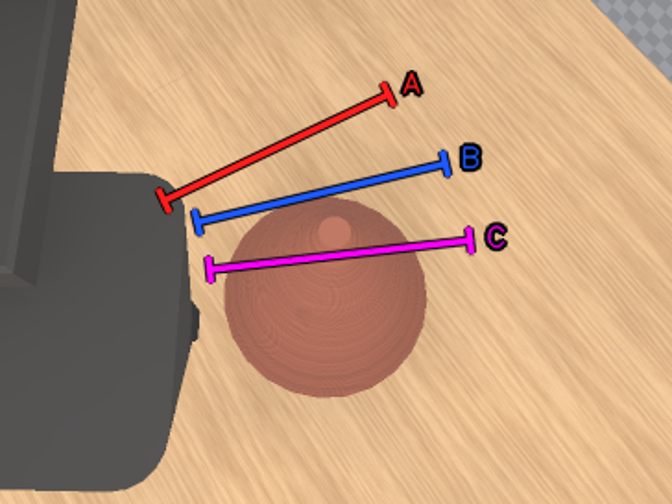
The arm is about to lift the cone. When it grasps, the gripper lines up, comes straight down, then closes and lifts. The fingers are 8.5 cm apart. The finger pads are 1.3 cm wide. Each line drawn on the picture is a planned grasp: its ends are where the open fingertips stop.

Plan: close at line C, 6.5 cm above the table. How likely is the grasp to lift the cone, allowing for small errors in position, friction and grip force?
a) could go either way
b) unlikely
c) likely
c
